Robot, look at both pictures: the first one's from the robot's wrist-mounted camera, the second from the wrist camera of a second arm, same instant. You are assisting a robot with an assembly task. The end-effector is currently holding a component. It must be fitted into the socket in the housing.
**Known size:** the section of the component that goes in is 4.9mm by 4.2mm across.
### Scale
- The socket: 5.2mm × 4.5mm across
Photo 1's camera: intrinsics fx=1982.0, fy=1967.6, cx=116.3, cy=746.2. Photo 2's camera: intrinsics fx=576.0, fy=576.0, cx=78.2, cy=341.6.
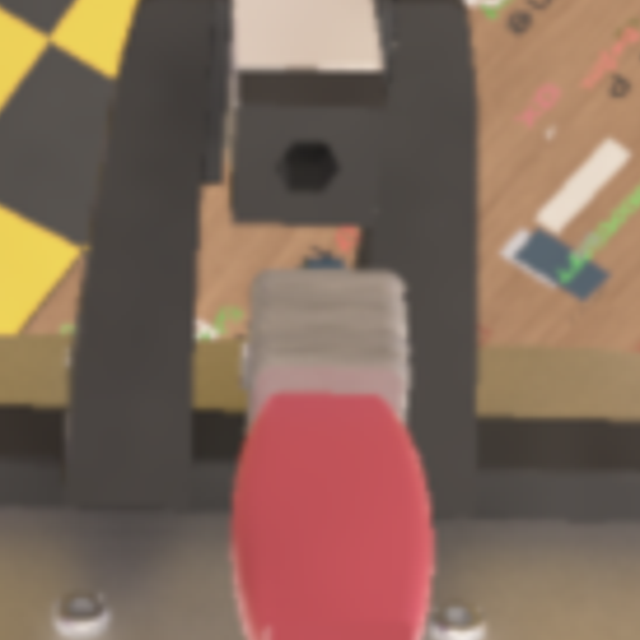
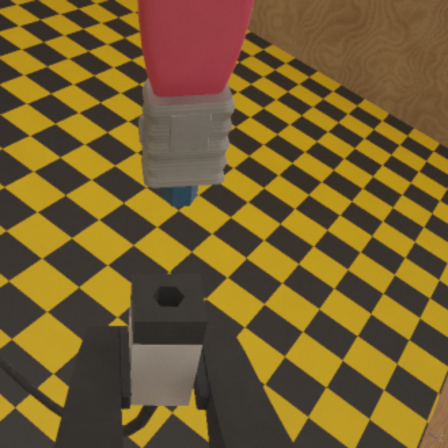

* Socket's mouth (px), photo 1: (307, 168)
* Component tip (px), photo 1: (322, 281)
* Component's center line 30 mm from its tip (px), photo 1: (331, 562)
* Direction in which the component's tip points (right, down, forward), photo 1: [0.05, -0.73, 0.68]
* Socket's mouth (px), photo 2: (168, 296)
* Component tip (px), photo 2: (179, 197)
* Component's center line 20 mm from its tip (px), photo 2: (191, 47)
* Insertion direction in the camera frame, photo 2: [0.03, 0.63, 0.78]
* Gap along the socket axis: 17.7 mm
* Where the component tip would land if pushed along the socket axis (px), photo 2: (167, 288)
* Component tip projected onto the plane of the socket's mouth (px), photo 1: (309, 146)

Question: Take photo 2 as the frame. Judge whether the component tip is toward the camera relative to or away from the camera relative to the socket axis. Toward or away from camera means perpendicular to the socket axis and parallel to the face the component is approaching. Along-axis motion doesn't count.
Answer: Away

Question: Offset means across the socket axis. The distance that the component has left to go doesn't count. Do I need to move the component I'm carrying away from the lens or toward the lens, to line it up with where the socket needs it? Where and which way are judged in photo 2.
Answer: I need to move it toward the lens.

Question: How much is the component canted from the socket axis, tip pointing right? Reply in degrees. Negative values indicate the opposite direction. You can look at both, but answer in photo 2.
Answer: 2.6

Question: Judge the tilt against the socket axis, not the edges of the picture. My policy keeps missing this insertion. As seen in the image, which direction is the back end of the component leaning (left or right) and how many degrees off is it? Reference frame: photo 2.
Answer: Left, 2.6 degrees

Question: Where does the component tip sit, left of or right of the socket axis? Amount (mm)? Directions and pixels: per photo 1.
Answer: Right, 0.3 mm
